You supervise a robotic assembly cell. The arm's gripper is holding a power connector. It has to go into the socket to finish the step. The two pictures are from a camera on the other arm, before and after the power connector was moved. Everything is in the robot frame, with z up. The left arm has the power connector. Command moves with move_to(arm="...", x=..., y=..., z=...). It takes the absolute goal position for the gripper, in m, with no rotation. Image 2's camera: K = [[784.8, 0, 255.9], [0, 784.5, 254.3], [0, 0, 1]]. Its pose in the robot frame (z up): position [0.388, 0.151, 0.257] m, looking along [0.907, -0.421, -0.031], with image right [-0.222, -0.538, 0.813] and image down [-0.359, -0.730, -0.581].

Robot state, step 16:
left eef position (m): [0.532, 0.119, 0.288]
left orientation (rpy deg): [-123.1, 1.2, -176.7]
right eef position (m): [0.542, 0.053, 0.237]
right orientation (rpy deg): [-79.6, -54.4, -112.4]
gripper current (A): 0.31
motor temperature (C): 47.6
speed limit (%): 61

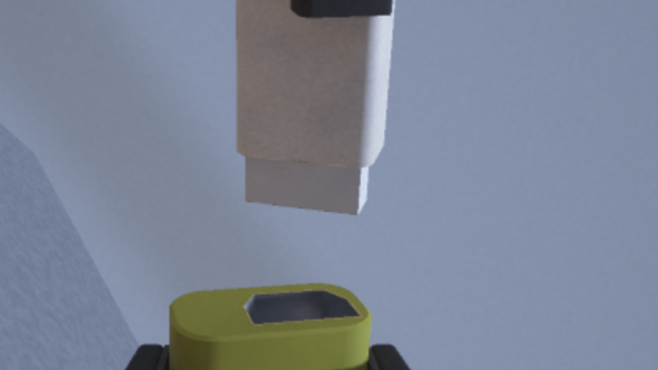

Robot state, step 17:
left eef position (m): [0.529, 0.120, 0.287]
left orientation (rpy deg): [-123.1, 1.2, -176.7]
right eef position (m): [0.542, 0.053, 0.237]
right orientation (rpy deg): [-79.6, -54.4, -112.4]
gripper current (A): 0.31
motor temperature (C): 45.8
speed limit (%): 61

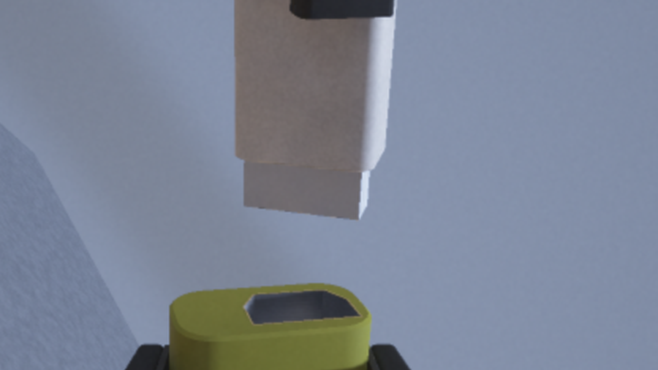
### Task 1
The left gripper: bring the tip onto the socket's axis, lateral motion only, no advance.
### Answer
move_to(arm="left", x=0.534, y=0.120, z=0.287)
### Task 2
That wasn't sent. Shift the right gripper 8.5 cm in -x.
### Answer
move_to(arm="right", x=0.457, y=0.053, z=0.237)
